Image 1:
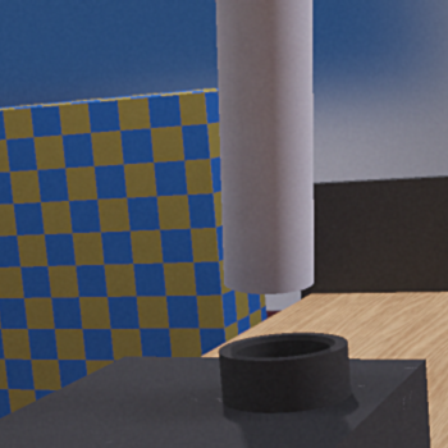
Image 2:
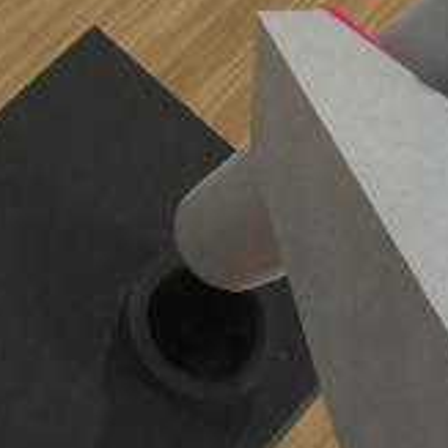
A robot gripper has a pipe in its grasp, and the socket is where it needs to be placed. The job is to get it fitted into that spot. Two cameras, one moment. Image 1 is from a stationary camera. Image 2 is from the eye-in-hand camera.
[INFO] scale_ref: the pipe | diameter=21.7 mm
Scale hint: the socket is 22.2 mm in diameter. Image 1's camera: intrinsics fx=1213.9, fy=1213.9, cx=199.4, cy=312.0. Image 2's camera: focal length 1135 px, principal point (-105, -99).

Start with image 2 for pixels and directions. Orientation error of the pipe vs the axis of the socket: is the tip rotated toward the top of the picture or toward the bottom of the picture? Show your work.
Tip at (230, 233)
20 mm back along its center line: (256, 217)
If it were straight, that would be at (254, 202)
The difference has a component of 14.8 px toward the bottom of the picture
At about 5.5 px/mm, that's 14.8 / 5.5 = 2.7 mm
Its rear end leans asin(2.7 / 20) = 8° that way, so its tip points toward the top of the picture
Answer: Up
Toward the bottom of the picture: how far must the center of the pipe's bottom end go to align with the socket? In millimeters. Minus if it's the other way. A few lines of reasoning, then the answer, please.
Tip at (230, 233), socket at (203, 319)
Gap along the axis ≈ 13.1 mm
Pushed straight in, it lands at (215, 250)
Its miss has a component of 69.6 px toward the top of the picture
Scale that way ≈ 5.06 px/mm
Offset = 69.6 / 5.06 = 13.8 mm
Answer: 13.8
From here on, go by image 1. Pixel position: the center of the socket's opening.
(282, 345)
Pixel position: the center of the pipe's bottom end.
(268, 281)
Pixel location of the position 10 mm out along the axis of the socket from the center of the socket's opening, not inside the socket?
(279, 303)
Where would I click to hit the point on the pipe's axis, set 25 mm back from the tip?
(267, 179)
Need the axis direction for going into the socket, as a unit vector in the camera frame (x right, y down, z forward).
[0.09, 0.98, 0.17]
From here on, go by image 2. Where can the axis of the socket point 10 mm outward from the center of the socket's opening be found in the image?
(214, 308)
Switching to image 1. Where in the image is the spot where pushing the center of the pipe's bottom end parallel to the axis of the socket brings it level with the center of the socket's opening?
(272, 334)
